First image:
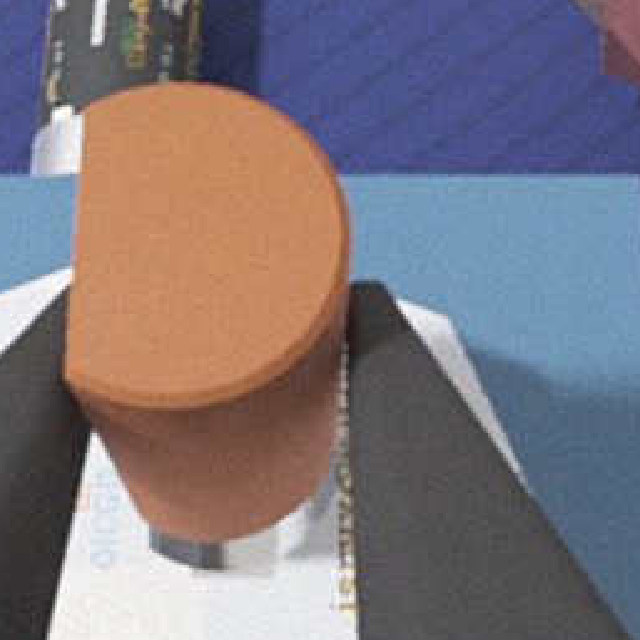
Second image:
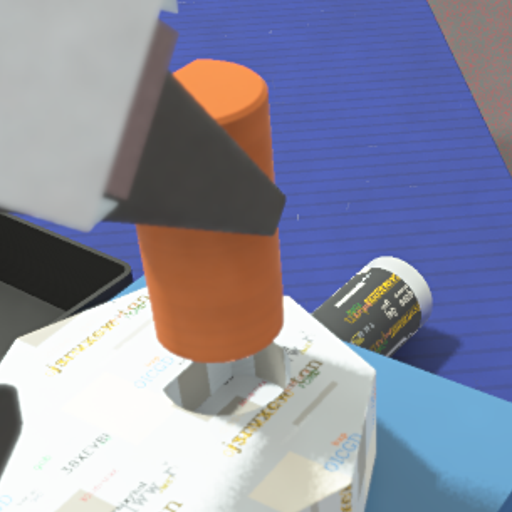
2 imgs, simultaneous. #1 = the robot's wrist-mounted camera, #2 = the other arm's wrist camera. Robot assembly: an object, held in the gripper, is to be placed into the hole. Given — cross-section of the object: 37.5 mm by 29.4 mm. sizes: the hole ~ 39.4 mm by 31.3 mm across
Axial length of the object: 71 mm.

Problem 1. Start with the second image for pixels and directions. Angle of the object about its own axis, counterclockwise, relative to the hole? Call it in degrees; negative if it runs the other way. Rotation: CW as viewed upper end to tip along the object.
0
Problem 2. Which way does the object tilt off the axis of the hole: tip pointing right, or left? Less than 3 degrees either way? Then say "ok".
ok
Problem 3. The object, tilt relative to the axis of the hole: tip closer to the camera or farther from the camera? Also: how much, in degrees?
0 degrees
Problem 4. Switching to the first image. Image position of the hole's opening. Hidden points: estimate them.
(222, 452)
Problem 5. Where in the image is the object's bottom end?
(215, 422)
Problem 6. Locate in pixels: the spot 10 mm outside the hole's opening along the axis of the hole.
(218, 435)
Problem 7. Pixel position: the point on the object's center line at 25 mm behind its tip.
(204, 370)
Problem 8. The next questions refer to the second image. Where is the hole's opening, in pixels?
(226, 371)
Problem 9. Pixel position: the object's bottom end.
(219, 324)
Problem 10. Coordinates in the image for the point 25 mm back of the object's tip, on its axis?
(210, 251)
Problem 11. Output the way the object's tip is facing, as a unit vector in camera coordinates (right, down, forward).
[0.03, 0.74, 0.67]
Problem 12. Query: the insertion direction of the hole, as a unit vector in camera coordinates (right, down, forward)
[0.03, 0.74, 0.67]
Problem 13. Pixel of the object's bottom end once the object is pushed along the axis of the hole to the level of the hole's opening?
(226, 371)
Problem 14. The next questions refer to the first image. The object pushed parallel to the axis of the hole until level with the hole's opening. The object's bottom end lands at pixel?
(222, 452)
